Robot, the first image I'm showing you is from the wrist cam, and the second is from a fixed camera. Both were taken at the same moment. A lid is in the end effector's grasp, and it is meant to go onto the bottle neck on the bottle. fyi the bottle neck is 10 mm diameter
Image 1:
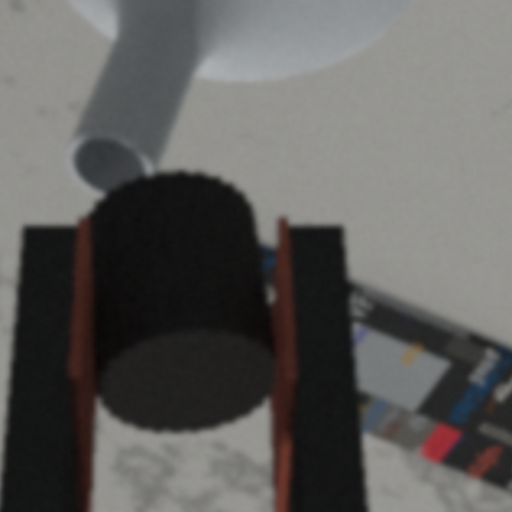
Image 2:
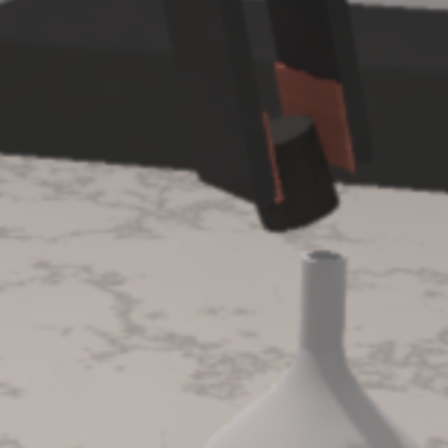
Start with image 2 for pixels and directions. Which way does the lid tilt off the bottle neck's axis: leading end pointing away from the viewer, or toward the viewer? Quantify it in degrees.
7° away
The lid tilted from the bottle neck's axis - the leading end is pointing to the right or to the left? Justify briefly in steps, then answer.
Leading end at [301, 213]
10 mm back along its center line: [286, 170]
If it were straight, that would be at [303, 167]
The difference has a component of 16.4 px to the left
At about 4.77 px/mm, that's 16.4 / 4.77 = 3.4 mm
Its rear end leans asin(3.4 / 10) = 20° that way, so its leading end points to the right
=> right
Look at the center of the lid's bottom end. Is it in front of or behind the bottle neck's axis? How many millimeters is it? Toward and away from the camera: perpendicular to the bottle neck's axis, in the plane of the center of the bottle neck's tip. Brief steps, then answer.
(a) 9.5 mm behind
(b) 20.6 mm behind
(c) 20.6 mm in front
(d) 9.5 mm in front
Image 2: leading end at [301, 213], bottle neck at [324, 255]
Image 1: leading end at [169, 227], bottle neck at [109, 167]
Let g be the gap along the axis, d the offset away from image 2's camera, and s the offset to the right in image 2
s ≈ -5.4 mm
In image 2 it looks 8.6 mm out along the axis: 0.96 g + 0.27 d = 8.6
In image 1 it looks 3.2 mm out along the axis: 0.72 g + 0.66 d - 0.2 s = 3.2
Solving: g = 11.6 mm, d = -9.5 mm
=> d
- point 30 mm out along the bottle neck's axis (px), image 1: [22, 375]
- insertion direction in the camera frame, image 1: [0.25, -0.74, 0.62]
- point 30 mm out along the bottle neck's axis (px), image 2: [330, 119]
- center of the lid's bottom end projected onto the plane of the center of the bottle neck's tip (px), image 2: [299, 266]
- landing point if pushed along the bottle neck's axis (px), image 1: [197, 151]
